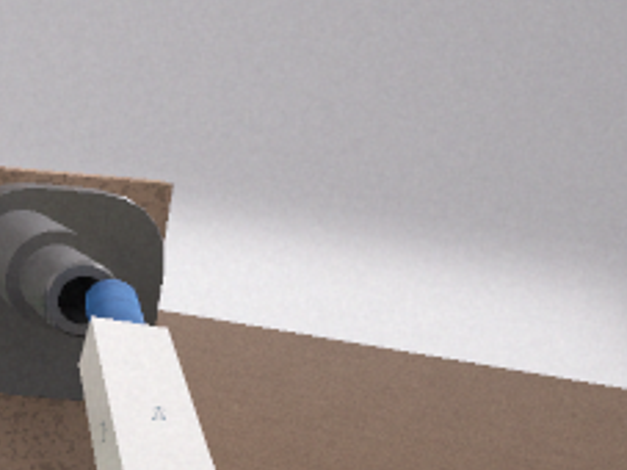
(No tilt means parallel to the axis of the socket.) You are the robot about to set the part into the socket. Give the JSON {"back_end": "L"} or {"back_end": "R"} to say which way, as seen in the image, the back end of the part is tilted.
{"back_end": "L"}
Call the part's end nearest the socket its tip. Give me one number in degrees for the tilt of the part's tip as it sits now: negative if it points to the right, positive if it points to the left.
-12°
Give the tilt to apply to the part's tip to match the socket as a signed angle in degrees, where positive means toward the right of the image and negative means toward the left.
-12°
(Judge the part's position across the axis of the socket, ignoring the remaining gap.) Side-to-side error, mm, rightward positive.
1.9 mm
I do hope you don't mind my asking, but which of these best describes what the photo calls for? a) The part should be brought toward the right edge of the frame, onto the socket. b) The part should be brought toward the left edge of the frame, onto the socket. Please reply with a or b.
b
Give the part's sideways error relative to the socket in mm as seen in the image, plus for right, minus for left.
+1.9 mm
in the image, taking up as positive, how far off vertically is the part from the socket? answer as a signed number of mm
+1.2 mm
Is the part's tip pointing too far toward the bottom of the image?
No
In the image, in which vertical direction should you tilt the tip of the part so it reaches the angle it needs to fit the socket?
Down
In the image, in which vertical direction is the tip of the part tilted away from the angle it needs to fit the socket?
Up
